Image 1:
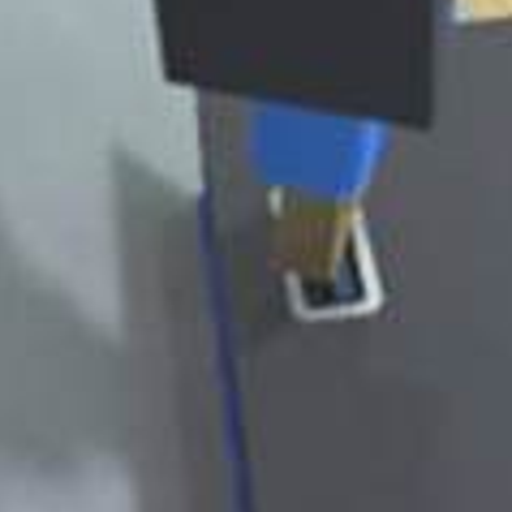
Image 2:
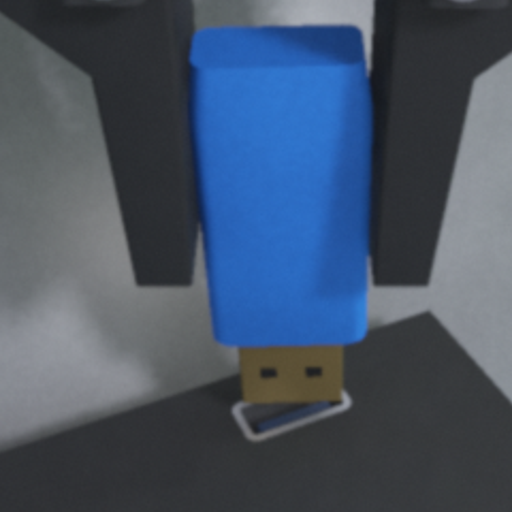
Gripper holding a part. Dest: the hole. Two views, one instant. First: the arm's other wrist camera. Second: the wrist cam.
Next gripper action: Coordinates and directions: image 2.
Swing the part's back end 5° further from the camera, pivoting on its tip. Turn it 25° anticlockwise, as seen from its back end. Then slide it straight in.

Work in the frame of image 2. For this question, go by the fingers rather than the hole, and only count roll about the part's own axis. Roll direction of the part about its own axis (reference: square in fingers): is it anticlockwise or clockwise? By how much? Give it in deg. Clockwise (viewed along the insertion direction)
0°

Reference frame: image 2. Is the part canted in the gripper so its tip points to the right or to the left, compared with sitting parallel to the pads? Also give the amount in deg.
2° right
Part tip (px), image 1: (324, 218)
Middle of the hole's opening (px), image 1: (324, 246)
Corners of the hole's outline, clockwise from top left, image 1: (282, 193), (342, 185), (370, 303), (305, 312)
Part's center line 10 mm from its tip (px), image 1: (332, 126)
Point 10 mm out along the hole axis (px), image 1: (323, 151)
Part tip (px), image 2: (292, 388)
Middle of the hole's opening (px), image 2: (291, 406)
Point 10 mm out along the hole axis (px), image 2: (292, 346)
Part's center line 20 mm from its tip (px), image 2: (287, 270)
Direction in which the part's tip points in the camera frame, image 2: [0.02, 0.77, 0.63]
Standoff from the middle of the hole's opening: 3.0 mm
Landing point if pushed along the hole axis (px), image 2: (292, 406)
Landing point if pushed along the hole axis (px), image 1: (324, 245)
